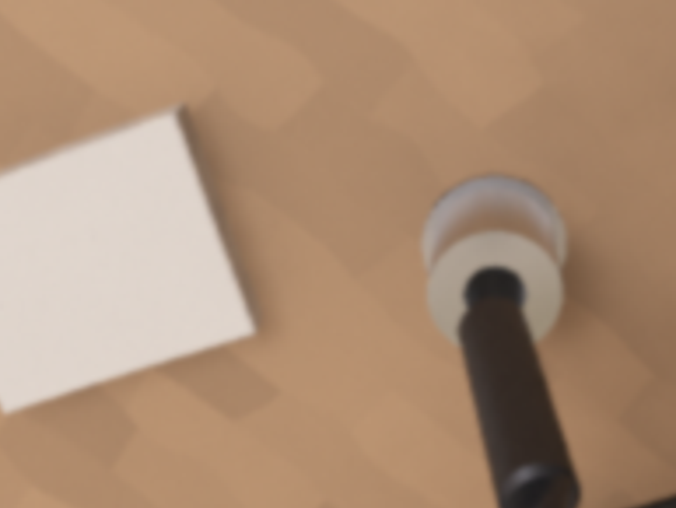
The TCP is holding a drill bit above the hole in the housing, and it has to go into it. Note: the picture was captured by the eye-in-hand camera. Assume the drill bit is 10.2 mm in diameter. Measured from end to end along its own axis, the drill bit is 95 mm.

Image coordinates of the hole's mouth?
[494, 294]
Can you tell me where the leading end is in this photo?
[491, 324]
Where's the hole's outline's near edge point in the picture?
[494, 265]
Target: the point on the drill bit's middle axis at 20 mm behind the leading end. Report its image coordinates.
[512, 399]
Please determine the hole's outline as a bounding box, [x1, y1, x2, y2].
[463, 265, 526, 323]
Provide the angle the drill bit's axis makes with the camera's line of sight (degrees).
31°
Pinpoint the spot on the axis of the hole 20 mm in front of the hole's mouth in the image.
[495, 343]
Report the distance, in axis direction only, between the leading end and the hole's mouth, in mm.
28.8 mm
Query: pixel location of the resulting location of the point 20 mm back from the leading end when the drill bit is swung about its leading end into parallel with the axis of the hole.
[492, 385]
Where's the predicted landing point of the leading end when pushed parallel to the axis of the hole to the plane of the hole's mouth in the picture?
[491, 256]
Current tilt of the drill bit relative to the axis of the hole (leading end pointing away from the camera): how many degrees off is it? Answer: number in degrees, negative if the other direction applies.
-7
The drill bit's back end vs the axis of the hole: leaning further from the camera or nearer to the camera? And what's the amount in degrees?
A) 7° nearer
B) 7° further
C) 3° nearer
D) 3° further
B
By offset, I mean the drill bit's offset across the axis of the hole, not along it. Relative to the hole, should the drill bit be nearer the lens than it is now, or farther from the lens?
Farther
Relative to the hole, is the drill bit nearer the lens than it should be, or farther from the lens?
Nearer
